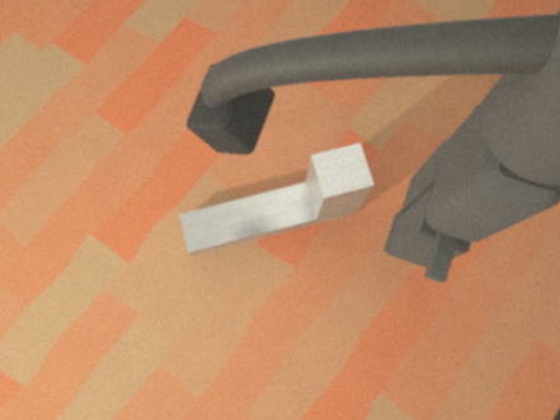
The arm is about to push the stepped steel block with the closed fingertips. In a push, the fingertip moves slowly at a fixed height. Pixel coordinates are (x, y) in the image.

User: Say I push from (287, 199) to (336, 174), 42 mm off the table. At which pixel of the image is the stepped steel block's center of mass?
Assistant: (298, 200)

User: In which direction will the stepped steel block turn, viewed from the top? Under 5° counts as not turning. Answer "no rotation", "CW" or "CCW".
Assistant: no rotation
